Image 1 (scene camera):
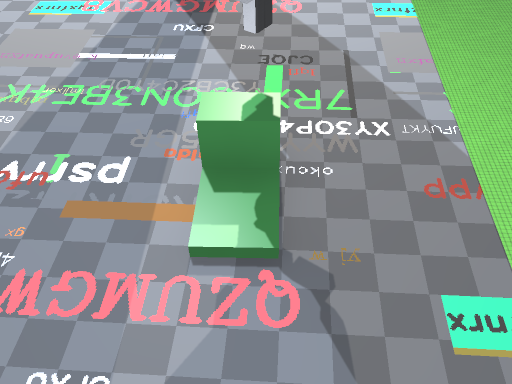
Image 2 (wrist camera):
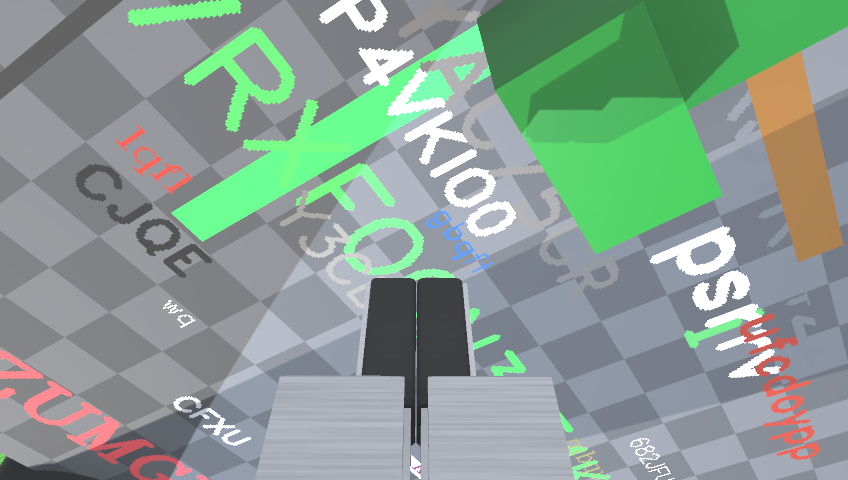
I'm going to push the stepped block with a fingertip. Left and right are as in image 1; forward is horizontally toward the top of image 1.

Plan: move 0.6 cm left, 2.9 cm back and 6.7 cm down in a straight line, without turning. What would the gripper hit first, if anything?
The stepped block
